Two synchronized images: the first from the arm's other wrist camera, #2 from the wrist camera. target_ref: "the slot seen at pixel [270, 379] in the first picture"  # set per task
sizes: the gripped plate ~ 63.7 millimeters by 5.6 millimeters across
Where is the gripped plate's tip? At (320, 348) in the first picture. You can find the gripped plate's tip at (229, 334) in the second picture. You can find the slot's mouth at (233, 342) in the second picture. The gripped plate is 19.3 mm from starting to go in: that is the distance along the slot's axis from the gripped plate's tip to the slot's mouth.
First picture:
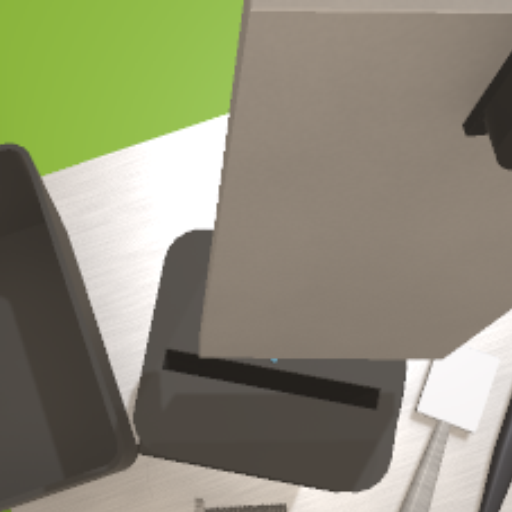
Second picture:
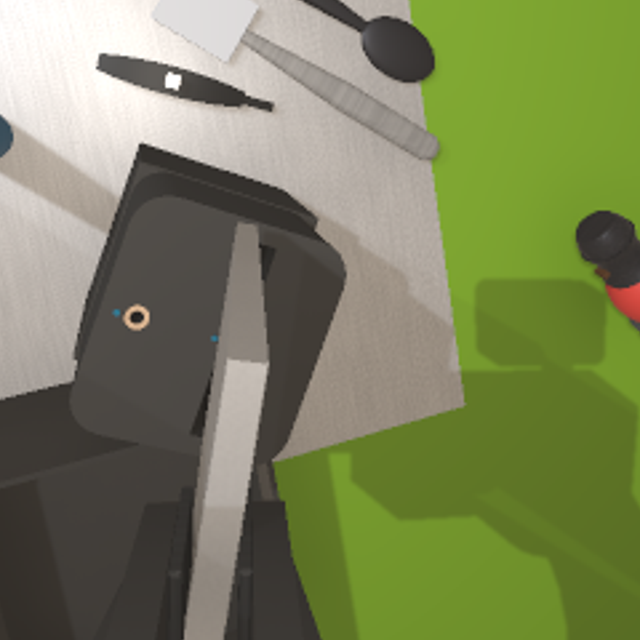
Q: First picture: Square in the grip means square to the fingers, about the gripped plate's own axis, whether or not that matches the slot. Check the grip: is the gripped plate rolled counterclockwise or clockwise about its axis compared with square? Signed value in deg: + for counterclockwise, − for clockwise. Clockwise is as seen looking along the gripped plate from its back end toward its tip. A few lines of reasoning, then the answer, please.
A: Across its tip, its midline runs from (199, 347) to (440, 350)
Square in the fingers, that would run from (200, 363) to (437, 334)
So it's rolled about 8° clockwise
Final answer: -8

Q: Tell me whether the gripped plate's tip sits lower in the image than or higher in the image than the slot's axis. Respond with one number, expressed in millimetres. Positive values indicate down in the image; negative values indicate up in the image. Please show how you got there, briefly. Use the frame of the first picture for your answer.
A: Tip at (320, 348), slot at (270, 379)
Gap along the axis ≈ 19.3 mm
Pushed straight in, it lands at (304, 361)
Its miss has a component of 17.3 px up in the image
Scale that way ≈ 3.33 px/mm
Offset = 17.3 / 3.33 = 5.2 mm
Final answer: -5.2

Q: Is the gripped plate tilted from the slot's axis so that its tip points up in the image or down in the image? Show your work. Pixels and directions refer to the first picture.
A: Tip at (320, 348)
50 mm back along its center line: (389, 251)
If it were straight, that would be at (388, 293)
The difference has a component of 42.6 px up in the image
At about 5.42 px/mm, that's 42.6 / 5.42 = 7.9 mm
Its back end leans asin(7.9 / 50) = 9° that way, so its tip points down in the image
Final answer: Down

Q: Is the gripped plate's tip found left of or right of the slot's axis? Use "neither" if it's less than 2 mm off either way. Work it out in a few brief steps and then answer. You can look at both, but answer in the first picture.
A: Tip at (320, 348), slot at (270, 379)
Gap along the axis ≈ 19.3 mm
Pushed straight in, it lands at (304, 361)
Its miss has a component of 34.1 px right
Scale that way ≈ 3.38 px/mm
Offset = 34.1 / 3.38 = 10.1 mm
Final answer: Right

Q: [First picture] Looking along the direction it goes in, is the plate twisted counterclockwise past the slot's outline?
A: Yes.

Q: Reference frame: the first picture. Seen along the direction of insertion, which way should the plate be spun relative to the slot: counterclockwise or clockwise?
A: It should be spun clockwise.

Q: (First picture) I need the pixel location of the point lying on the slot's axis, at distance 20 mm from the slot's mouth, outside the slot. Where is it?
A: (282, 367)

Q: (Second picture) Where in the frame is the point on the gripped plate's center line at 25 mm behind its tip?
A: (227, 369)

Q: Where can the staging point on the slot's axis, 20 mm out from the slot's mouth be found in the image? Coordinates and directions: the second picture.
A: (242, 370)

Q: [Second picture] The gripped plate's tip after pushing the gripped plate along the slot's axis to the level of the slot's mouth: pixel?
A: (221, 310)

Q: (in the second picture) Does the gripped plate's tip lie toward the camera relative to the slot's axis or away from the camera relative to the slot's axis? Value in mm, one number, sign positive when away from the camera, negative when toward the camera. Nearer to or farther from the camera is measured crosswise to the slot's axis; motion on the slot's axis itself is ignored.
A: -11.3

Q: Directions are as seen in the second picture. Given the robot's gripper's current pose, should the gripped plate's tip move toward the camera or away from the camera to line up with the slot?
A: Away

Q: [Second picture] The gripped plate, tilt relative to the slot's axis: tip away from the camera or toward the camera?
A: Away

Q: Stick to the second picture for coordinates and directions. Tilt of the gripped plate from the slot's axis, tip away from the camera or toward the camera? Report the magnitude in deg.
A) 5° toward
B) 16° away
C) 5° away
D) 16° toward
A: C
